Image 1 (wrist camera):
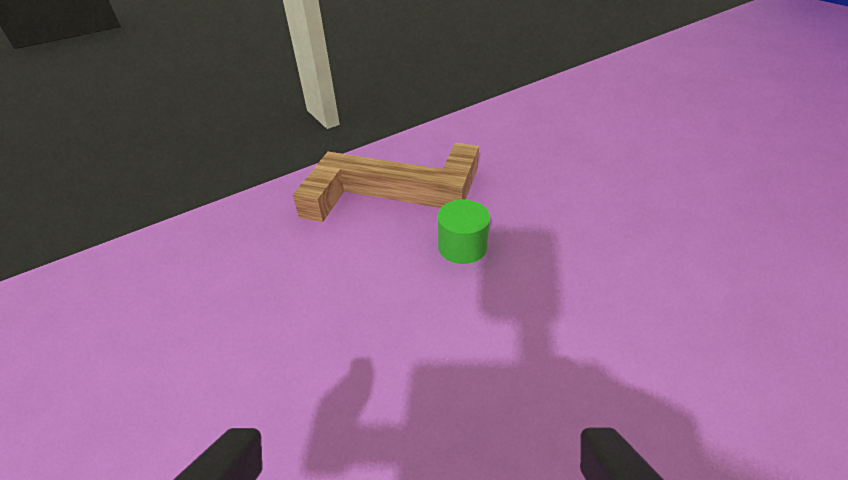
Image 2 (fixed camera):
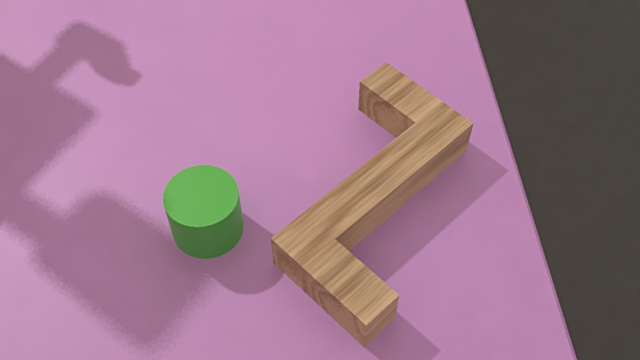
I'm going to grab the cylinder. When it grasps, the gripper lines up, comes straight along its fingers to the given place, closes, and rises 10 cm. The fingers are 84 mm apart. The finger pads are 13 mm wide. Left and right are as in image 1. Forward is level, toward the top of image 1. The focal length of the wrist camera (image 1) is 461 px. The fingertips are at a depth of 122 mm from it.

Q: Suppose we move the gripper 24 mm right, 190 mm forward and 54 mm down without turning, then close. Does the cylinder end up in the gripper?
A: No.
